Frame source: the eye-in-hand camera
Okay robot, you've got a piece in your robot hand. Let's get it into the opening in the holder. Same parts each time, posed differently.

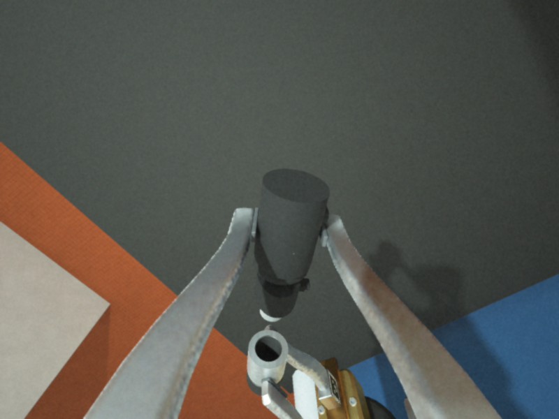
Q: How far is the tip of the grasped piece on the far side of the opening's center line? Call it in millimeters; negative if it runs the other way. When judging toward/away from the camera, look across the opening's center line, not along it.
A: +8.9

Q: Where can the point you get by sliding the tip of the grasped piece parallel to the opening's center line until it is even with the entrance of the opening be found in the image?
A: (269, 330)

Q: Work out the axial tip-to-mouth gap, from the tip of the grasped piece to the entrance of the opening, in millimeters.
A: 13.2 mm

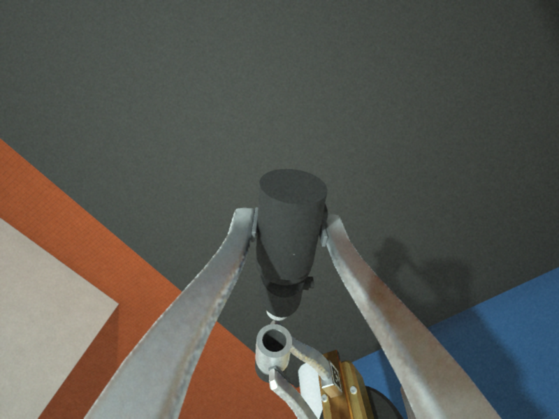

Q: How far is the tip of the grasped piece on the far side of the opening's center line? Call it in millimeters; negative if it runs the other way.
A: 0.0

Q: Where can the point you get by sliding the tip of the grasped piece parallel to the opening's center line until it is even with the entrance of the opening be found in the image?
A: (274, 339)

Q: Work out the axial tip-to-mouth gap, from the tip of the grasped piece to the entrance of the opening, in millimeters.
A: 22.3 mm

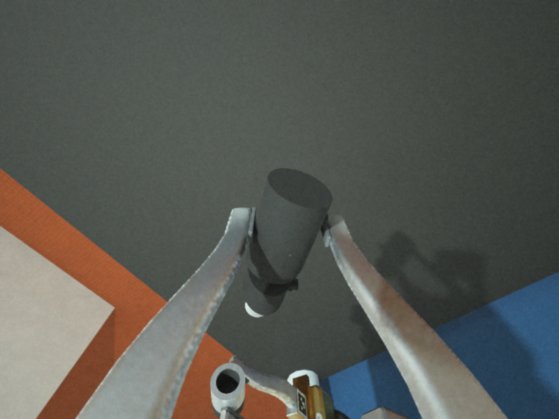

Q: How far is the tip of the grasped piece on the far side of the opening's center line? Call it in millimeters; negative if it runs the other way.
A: +6.4

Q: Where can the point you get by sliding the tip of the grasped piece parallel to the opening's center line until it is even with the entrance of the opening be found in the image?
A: (253, 366)

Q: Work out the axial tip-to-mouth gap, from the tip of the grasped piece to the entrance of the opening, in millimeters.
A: 48.8 mm

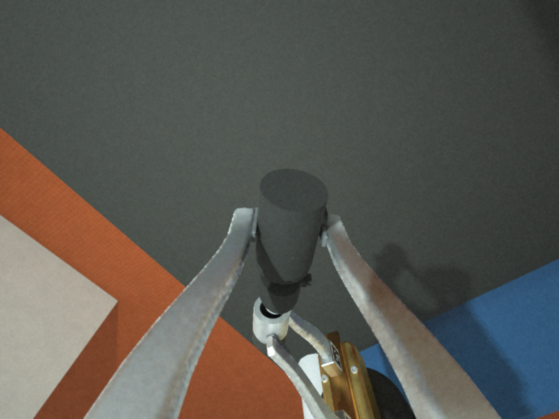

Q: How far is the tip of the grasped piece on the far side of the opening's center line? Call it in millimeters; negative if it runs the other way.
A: -1.0

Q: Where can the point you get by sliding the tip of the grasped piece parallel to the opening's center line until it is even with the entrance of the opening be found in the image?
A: (275, 309)

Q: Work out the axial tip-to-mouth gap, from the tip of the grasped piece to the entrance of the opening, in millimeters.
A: 3.7 mm

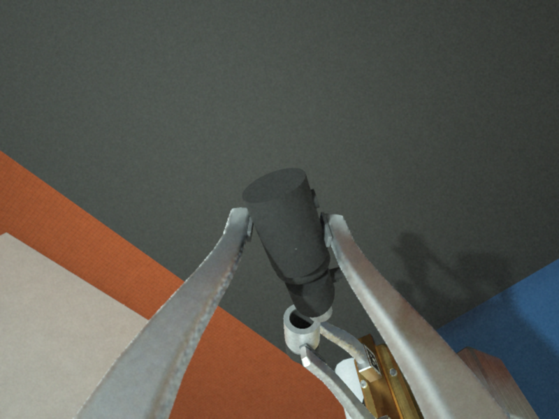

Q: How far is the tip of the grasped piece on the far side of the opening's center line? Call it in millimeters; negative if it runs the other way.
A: -5.9

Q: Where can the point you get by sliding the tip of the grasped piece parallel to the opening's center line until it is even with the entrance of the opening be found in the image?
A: (320, 329)

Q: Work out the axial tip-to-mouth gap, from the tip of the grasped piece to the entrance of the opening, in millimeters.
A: 11.6 mm

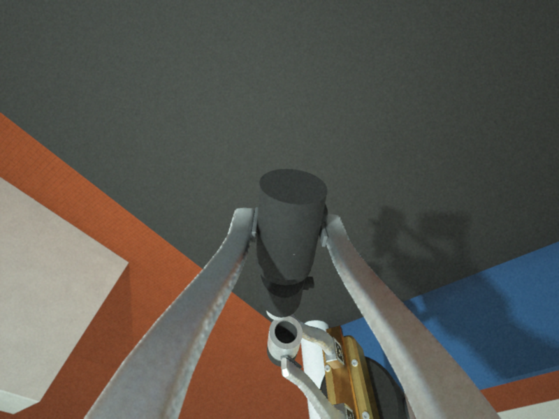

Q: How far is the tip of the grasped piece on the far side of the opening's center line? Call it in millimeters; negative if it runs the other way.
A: -4.0

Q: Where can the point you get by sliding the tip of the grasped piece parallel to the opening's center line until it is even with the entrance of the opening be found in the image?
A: (273, 336)

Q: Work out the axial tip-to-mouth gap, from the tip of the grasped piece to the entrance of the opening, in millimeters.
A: 25.7 mm

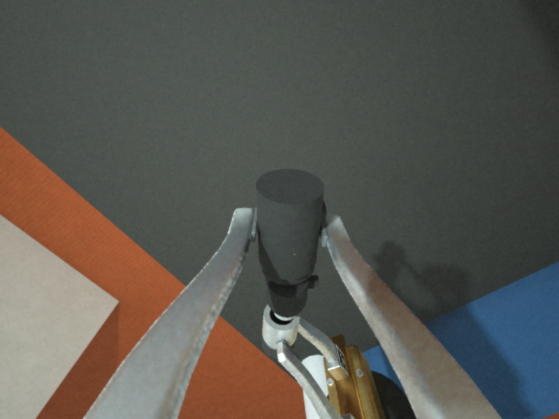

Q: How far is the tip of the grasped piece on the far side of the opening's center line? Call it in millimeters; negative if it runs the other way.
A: -4.6

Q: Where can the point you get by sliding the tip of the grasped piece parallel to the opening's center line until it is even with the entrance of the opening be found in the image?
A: (283, 322)

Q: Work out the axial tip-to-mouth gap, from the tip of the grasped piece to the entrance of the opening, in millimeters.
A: 8.4 mm

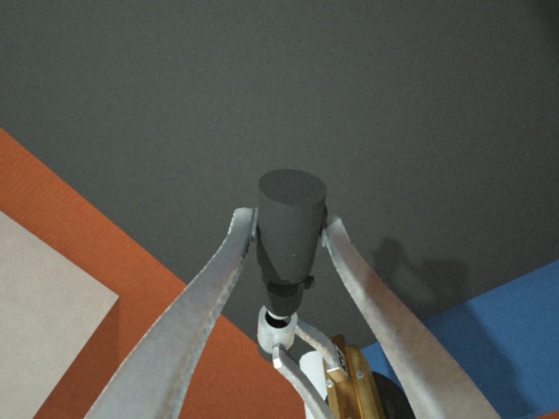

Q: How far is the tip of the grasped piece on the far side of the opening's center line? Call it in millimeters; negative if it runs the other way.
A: +1.5

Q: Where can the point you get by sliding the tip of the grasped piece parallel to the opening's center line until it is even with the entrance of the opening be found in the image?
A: (278, 313)

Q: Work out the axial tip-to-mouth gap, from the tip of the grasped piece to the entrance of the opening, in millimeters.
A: 3.0 mm
